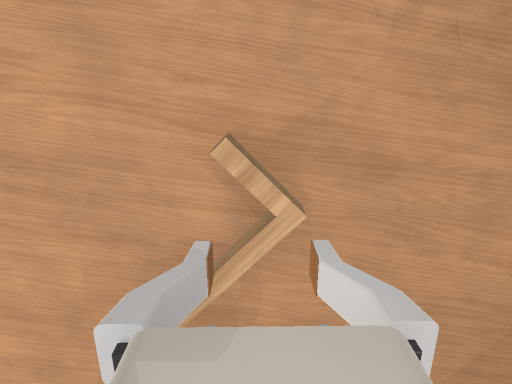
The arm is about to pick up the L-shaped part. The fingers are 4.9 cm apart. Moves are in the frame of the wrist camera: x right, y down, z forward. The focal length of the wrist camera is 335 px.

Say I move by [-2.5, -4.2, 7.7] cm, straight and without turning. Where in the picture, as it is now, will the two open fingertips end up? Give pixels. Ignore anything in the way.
[192, 180] and [258, 180]

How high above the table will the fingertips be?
1.0 cm

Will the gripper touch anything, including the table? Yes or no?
Yes

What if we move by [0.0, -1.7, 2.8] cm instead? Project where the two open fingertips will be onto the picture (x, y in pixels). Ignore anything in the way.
[219, 219] and [302, 218]

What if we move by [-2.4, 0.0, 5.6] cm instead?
[188, 241] and [261, 241]
